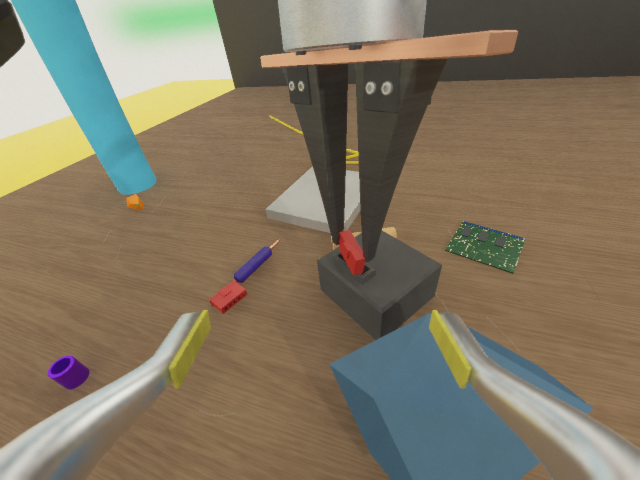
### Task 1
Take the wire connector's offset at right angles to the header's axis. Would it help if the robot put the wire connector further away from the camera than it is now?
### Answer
Yes

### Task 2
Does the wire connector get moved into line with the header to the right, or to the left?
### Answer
right

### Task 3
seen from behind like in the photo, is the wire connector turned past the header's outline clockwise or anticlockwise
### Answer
clockwise

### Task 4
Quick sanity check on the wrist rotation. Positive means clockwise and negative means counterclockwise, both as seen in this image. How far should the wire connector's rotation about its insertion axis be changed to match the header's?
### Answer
-18°

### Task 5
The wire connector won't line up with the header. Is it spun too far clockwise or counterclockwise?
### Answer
It's spun 18° too far clockwise.

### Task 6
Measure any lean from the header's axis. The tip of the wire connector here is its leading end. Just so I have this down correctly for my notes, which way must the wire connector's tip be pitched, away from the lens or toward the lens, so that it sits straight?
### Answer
Toward

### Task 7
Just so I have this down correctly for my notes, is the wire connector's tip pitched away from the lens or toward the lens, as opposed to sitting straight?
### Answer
Away

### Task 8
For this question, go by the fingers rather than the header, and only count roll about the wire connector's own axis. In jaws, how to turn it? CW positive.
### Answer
-21°

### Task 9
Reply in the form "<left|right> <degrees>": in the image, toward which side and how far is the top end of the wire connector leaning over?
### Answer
right 7
